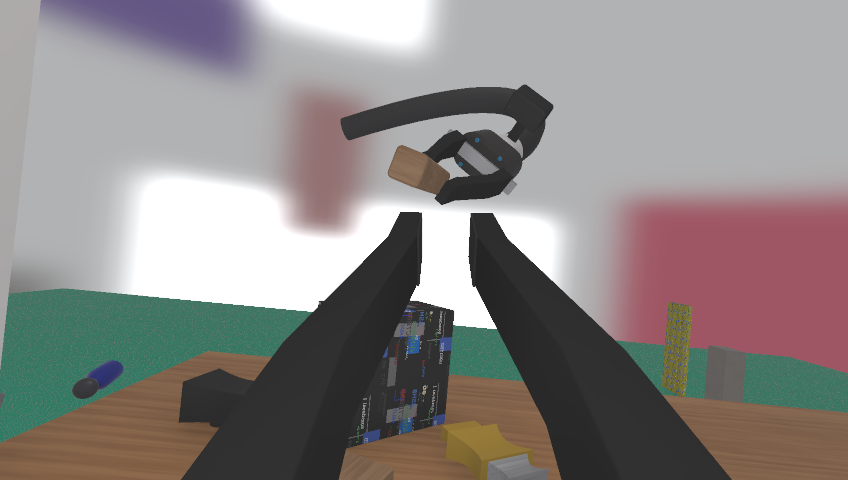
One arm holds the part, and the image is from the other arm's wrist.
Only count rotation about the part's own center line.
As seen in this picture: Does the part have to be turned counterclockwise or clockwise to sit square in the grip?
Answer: Clockwise
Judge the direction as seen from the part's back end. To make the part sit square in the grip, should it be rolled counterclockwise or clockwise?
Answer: Counterclockwise
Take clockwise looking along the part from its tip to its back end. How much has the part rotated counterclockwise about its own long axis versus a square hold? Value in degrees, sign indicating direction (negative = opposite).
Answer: 18
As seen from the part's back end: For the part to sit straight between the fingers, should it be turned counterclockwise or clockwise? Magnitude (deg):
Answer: 18° counterclockwise
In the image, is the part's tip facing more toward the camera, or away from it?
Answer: Toward
